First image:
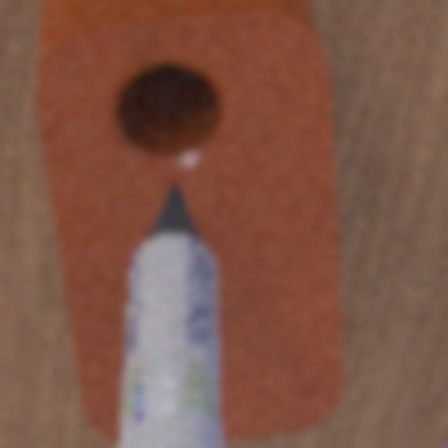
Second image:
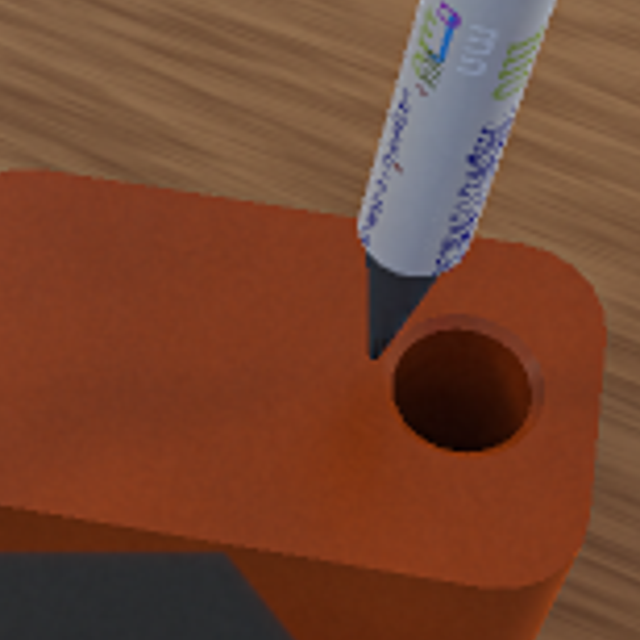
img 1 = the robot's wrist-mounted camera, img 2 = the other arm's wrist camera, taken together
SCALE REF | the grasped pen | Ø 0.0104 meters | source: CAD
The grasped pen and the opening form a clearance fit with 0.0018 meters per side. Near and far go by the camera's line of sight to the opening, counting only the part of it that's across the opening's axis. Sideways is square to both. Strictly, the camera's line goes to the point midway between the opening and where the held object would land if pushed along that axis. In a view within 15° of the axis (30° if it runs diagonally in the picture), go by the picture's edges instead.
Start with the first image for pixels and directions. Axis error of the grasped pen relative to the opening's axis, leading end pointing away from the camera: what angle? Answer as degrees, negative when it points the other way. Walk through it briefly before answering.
Leading end at (175, 185)
50 mm back along its center line: (171, 398)
If it were straight, that would be at (195, 403)
The difference has a component of 6.8 px nearer to the camera
At about 7.58 px/mm, that's 6.8 / 7.58 = 0.9 mm
Its back end leans asin(0.9 / 50) = 1° that way, so its leading end points further from the camera
So: 1

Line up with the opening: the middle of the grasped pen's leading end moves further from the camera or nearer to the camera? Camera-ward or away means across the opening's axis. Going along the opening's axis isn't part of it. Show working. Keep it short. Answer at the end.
The first image: leading end at (175, 185), opening at (169, 114)
The second image: leading end at (374, 355), opening at (463, 385)
Let g be the gap along the axis, d the offset away from the first image's camera, and s the offset to the right in the first image
s ≈ -0.2 mm
In the first image it looks 9.5 mm out along the axis: 0.43 g + 0.9 d = 9.5
In the second image it looks -0.2 mm out along the axis: 0.49 g - 0.16 d - 0.86 s = -0.2
Solving: g = 2.3 mm, d = 9.4 mm
So: Nearer
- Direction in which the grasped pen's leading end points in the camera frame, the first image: [0.05, -0.57, 0.82]
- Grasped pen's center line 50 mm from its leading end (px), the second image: (470, 53)
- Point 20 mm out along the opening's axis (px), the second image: (499, 286)
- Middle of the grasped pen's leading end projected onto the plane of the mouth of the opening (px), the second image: (370, 367)
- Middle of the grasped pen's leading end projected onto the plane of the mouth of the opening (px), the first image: (174, 177)

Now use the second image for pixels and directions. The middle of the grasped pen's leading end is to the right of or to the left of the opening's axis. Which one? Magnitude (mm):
Left, 9.3 mm

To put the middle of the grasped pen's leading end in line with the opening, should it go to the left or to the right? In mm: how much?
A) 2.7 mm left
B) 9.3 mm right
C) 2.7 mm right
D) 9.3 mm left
B
